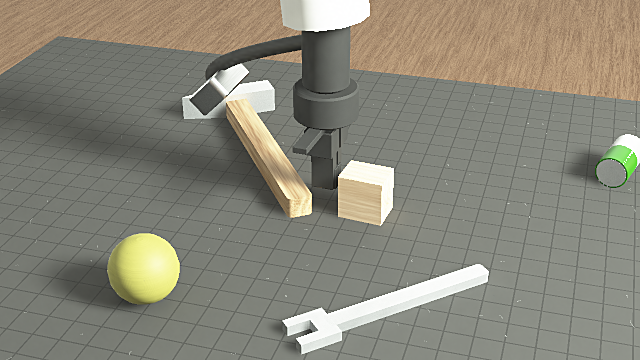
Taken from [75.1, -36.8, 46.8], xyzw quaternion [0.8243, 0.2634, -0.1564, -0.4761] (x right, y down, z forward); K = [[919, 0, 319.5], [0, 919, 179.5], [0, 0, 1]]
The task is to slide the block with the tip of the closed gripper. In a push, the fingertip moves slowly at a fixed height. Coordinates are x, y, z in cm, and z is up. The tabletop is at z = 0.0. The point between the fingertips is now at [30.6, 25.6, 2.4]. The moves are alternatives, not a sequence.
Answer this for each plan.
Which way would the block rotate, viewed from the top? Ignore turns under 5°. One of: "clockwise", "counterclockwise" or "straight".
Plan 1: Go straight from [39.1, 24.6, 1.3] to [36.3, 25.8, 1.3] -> straight
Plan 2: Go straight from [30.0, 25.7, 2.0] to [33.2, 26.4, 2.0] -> straight
